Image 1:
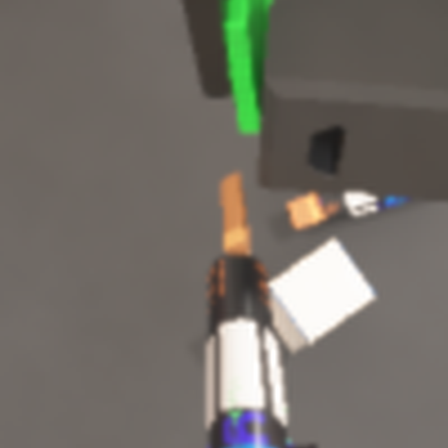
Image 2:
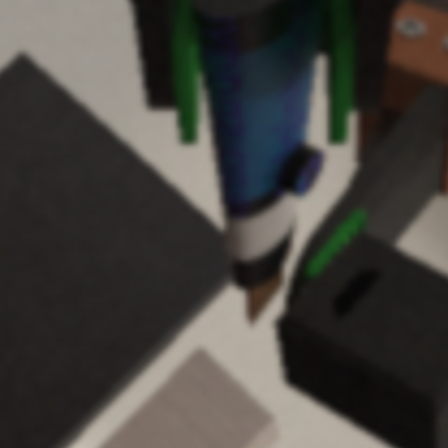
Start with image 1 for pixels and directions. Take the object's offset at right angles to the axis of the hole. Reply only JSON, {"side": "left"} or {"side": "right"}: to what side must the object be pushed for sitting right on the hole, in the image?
{"side": "right"}
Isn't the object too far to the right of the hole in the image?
No
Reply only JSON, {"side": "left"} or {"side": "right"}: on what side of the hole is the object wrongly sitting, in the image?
{"side": "left"}
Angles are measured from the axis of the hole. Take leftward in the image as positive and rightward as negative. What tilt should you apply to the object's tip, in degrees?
-6°
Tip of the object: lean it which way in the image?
Right
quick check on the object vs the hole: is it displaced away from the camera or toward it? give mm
away from the camera, 8.0 mm
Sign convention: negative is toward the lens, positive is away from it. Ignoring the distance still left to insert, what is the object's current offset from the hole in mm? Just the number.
8.0
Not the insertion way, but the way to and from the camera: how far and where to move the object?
8.0 mm closer to the camera
